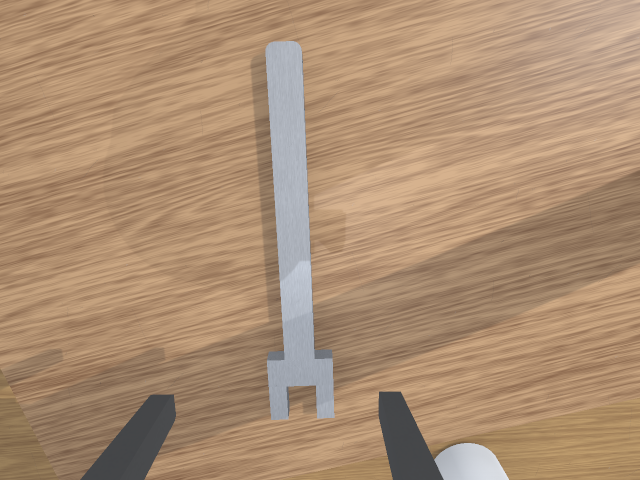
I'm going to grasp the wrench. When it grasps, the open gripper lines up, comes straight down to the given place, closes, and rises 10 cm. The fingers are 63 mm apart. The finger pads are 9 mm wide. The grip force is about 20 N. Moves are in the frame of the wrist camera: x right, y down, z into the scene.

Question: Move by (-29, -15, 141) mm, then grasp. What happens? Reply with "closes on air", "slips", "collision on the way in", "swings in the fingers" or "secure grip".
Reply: collision on the way in

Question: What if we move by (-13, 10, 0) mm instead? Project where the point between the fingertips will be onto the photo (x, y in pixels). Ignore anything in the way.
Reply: (233, 437)

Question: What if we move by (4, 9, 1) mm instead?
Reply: (289, 433)
